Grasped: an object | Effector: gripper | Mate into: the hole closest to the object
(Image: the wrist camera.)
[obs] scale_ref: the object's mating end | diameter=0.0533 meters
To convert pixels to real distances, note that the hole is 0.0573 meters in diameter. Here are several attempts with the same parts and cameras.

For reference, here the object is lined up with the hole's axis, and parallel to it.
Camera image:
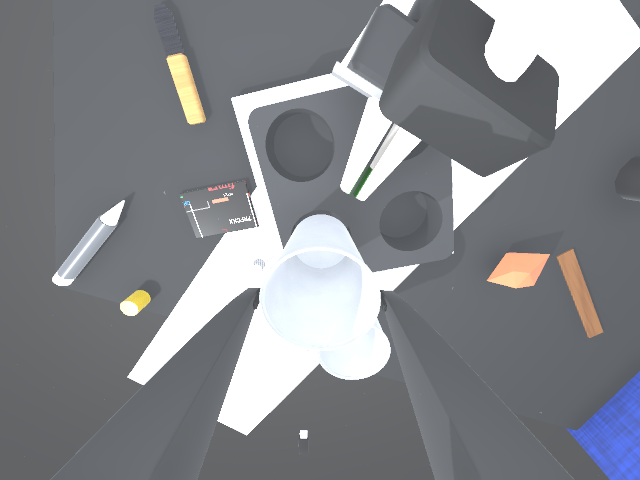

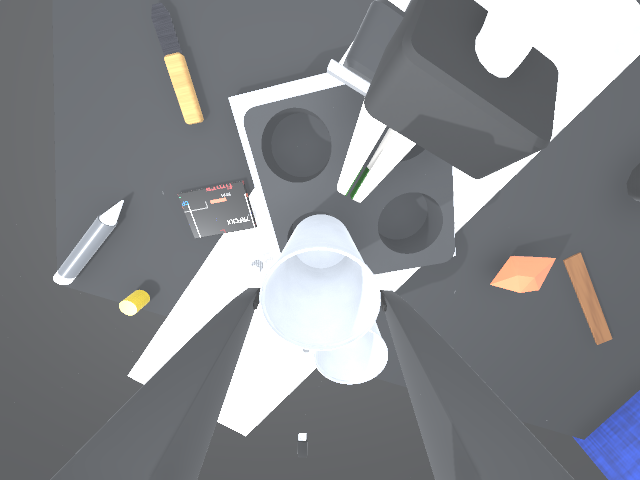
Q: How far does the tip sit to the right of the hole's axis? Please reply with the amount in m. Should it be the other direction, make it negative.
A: 0.0027
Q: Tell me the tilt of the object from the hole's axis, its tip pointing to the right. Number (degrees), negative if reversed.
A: -1
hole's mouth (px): x=318, y=241
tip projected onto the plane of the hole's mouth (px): x=321, y=241

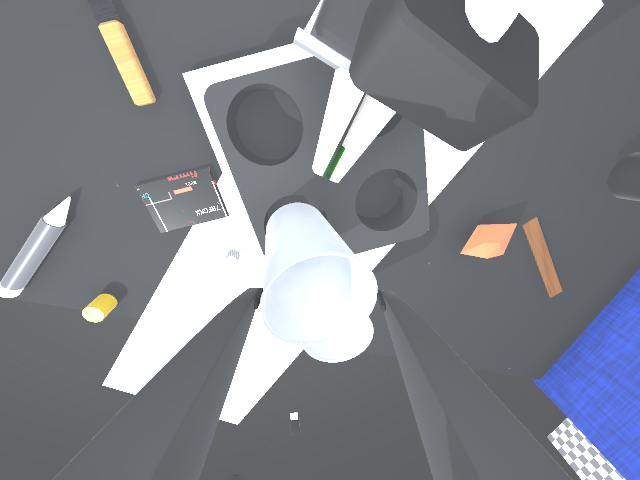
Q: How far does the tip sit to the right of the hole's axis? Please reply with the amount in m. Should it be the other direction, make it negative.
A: 0.0001
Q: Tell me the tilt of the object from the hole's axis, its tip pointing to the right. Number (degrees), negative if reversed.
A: -7
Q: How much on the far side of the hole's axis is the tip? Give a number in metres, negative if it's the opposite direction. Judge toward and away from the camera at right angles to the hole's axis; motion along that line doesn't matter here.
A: 0.0029
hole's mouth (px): x=296, y=226
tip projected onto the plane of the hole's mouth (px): x=296, y=228

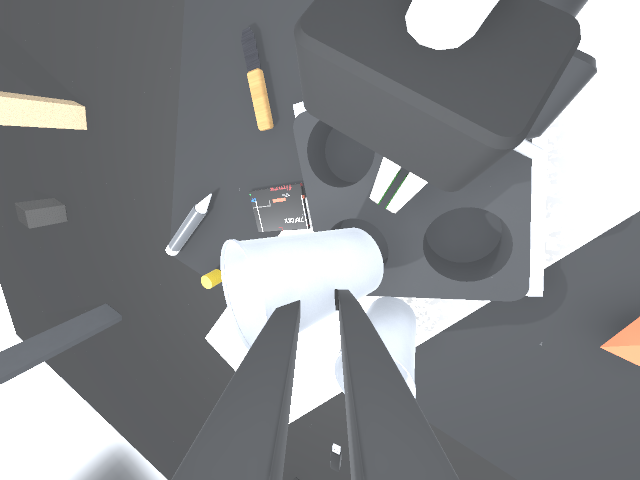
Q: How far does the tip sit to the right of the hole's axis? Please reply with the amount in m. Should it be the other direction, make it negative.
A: 0.0075
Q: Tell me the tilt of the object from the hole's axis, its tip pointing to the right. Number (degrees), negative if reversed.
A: 28
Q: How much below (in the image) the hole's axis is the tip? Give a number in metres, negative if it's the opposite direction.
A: 0.0002
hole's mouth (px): x=355, y=250
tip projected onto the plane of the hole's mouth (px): x=363, y=252

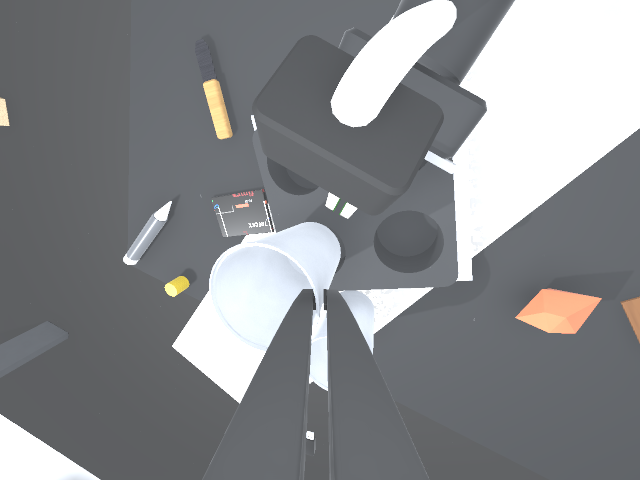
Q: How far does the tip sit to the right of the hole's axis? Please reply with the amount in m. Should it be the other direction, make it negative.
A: 0.0001
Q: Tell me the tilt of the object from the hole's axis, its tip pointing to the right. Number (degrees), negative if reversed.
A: 0
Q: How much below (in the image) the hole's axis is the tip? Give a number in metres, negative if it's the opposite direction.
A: -0.0063
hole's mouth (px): x=316, y=251
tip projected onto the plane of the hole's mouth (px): x=316, y=245

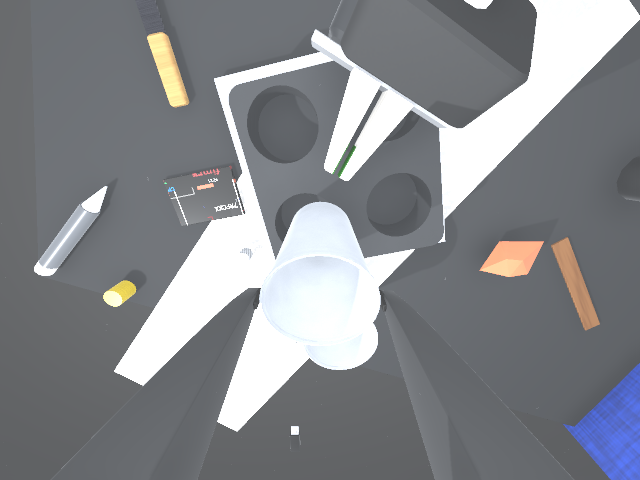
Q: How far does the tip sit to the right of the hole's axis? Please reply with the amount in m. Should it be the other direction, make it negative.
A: 0.0134
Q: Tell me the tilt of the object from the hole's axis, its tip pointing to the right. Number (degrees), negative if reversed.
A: -1
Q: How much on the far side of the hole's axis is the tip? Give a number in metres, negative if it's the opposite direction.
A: 0.0017
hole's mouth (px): x=306, y=224
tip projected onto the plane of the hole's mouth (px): x=320, y=228

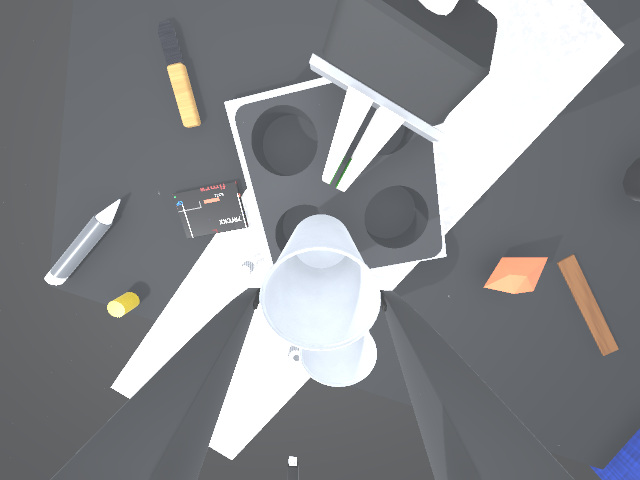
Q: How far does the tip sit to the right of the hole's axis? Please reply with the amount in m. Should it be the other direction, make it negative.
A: 0.0145
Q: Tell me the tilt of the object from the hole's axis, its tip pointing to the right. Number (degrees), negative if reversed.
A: -2
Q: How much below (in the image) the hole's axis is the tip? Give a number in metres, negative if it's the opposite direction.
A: 0.0053
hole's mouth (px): x=305, y=235
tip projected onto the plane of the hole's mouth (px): x=321, y=241

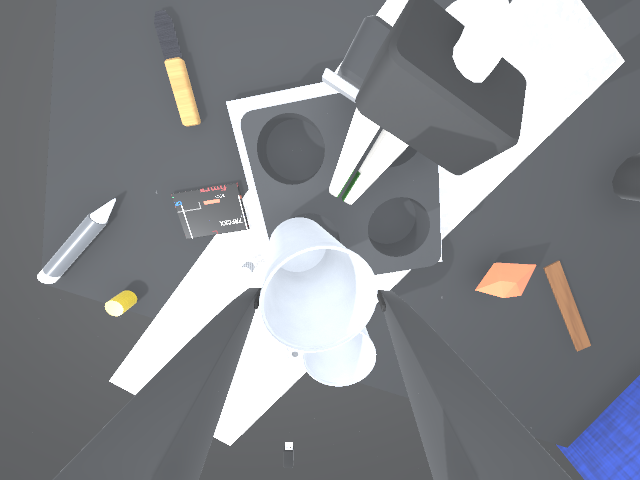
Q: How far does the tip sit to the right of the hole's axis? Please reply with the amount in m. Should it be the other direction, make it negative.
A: -0.0093
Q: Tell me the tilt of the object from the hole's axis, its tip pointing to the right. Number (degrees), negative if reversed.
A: -12
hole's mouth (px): x=309, y=242
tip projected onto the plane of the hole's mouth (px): x=299, y=242
